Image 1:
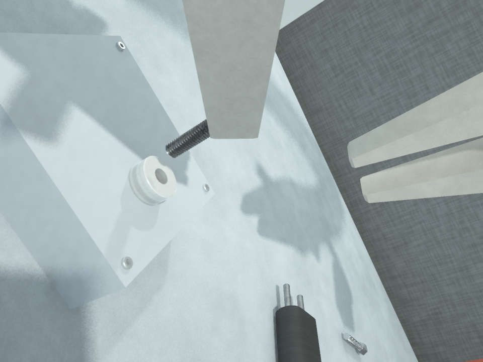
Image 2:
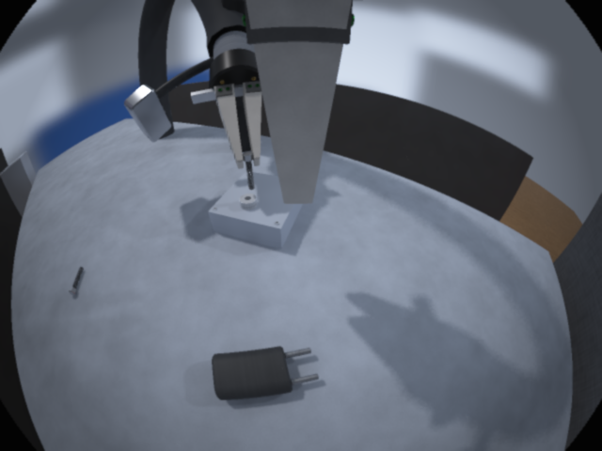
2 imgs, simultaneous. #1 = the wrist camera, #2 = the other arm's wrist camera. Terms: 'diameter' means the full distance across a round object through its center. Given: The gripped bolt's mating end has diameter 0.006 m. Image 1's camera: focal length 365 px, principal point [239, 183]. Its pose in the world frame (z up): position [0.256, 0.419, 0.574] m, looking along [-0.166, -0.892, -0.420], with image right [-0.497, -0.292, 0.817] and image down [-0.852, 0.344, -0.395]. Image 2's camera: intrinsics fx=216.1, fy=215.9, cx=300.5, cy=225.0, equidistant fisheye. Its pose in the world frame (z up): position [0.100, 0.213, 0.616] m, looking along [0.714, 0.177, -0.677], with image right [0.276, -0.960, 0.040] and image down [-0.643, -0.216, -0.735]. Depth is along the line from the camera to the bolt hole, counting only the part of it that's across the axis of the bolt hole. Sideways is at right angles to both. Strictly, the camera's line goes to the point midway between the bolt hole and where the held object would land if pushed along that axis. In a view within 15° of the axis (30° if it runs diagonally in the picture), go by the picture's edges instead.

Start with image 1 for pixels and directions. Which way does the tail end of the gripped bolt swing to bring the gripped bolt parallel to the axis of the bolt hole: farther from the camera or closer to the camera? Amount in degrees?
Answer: Farther, 2°
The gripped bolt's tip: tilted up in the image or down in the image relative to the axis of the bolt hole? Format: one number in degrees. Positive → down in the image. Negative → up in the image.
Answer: +1
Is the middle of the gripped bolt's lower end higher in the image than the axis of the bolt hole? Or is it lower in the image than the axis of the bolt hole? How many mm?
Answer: Higher, 6.2 mm
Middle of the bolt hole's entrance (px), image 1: [161, 176]
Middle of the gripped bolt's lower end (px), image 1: [170, 151]
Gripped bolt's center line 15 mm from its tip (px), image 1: [201, 132]
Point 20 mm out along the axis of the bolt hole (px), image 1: [202, 153]
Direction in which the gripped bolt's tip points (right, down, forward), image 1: [-0.79, 0.40, 0.46]
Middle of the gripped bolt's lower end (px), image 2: [251, 188]
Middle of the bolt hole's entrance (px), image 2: [247, 198]
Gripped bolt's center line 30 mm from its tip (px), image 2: [248, 160]
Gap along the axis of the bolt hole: 7.8 mm
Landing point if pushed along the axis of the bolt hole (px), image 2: [252, 195]
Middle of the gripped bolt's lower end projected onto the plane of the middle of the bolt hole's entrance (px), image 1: [155, 160]
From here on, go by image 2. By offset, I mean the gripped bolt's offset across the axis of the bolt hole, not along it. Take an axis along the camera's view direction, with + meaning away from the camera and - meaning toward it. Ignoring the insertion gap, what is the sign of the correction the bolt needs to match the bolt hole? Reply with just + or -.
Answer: -
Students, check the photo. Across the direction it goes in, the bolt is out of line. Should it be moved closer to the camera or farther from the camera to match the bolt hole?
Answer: Closer
